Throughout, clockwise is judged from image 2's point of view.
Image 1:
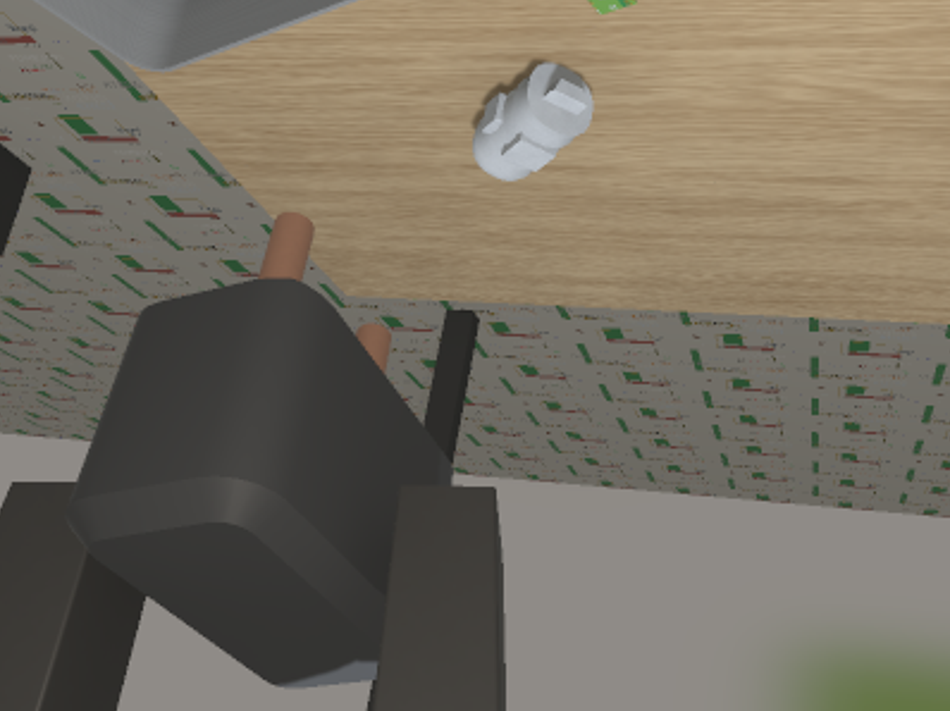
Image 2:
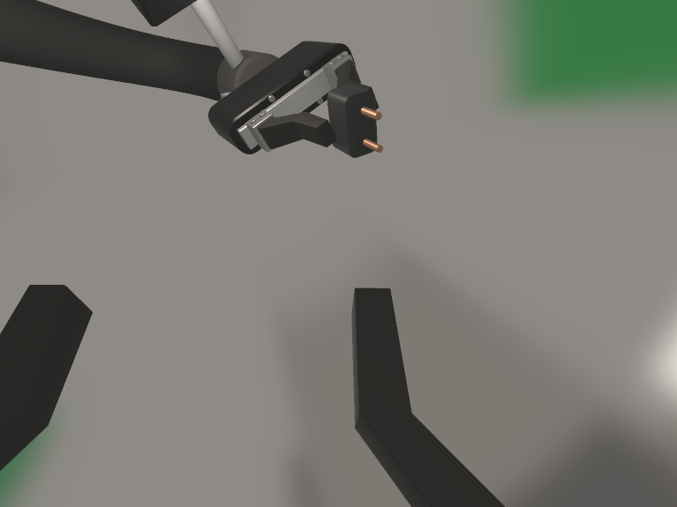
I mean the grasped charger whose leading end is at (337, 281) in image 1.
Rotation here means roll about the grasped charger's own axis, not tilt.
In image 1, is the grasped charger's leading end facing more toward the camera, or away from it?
away

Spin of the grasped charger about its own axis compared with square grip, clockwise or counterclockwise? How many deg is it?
19° clockwise

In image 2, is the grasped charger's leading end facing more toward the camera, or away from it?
toward

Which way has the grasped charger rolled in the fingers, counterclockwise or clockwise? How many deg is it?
19° clockwise
